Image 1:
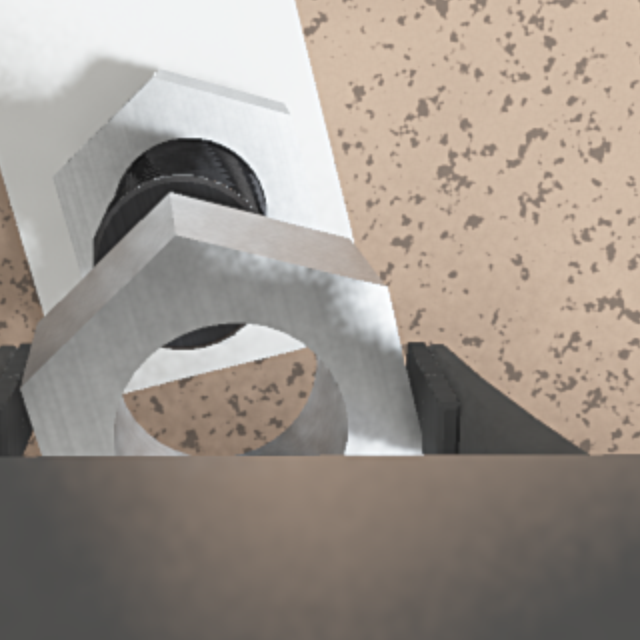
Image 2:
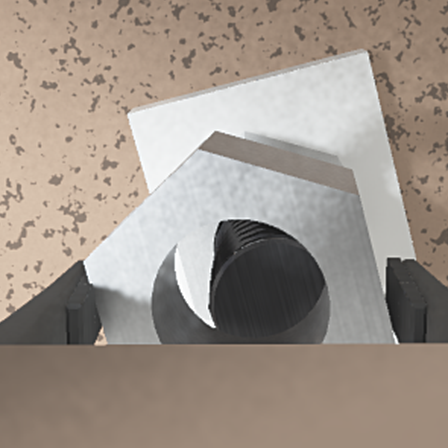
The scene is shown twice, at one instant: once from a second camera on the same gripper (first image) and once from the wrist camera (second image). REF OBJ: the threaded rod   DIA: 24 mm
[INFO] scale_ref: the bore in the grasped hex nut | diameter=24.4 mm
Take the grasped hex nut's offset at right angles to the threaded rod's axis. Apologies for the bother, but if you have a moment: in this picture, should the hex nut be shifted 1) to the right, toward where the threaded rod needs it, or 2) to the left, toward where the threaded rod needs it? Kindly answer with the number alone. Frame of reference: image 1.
2
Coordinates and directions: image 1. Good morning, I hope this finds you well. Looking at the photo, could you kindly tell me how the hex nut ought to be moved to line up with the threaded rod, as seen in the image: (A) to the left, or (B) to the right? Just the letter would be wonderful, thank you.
A
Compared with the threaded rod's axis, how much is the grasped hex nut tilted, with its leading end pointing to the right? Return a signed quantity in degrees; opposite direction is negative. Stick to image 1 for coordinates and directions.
-4.5
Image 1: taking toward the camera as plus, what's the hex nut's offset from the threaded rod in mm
-9.8 mm
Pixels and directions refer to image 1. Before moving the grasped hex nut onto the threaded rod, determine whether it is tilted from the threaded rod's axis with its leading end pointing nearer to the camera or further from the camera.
nearer
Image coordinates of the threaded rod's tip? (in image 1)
(182, 265)
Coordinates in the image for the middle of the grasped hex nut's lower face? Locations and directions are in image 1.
(217, 364)
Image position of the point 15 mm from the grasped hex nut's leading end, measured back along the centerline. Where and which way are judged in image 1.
(227, 414)
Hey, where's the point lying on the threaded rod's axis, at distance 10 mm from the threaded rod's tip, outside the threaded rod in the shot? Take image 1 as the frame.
(179, 285)
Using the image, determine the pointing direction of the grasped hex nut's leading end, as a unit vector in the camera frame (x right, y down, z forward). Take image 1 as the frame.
[-0.09, -0.21, 0.97]
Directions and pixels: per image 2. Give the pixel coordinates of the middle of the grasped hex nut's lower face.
(250, 264)
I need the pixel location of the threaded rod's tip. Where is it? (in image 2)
(276, 304)
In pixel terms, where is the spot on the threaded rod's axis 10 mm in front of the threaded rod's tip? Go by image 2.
(279, 327)
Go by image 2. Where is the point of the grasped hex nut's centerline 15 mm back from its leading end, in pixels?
(243, 294)
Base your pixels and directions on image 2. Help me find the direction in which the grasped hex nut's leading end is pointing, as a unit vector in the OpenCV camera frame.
[0.07, -0.14, 0.99]
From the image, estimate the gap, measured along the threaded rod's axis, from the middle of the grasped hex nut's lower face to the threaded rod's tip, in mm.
8.9
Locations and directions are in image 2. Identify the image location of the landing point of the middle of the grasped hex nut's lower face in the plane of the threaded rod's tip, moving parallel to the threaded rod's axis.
(250, 247)
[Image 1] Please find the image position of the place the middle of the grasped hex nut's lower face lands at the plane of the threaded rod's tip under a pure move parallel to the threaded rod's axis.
(217, 341)
